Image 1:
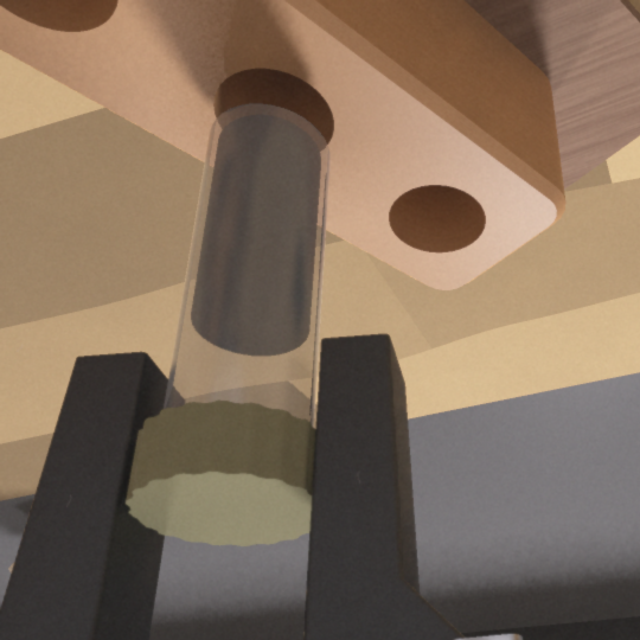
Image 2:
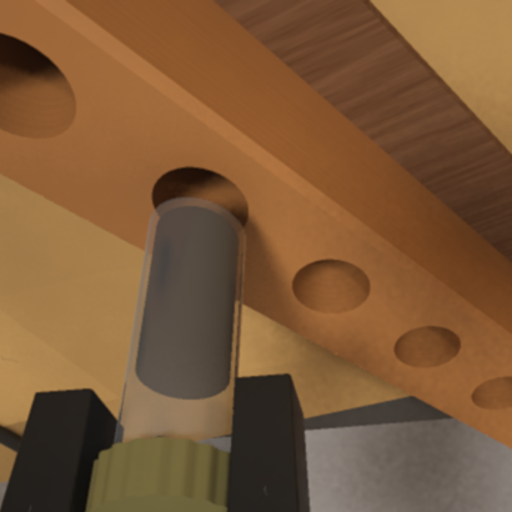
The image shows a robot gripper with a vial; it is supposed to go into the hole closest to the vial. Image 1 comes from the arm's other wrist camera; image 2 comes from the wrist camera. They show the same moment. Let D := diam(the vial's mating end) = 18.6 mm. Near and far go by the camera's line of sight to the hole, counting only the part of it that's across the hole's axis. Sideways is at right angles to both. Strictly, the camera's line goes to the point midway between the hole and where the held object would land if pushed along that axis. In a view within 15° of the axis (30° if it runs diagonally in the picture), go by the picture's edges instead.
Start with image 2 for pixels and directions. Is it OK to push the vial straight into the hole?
Yes. It's lined up and straight, so slide it straight in.
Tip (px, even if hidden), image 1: (271, 146)
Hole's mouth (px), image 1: (275, 117)
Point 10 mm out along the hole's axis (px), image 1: (270, 160)
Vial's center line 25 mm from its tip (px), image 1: (258, 266)
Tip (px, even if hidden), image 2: (199, 231)
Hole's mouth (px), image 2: (201, 206)
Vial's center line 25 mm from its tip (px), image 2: (188, 327)
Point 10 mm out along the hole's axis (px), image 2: (197, 240)
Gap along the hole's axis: 7.1 mm
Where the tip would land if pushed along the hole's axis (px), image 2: (201, 206)
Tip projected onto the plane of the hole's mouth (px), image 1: (274, 116)
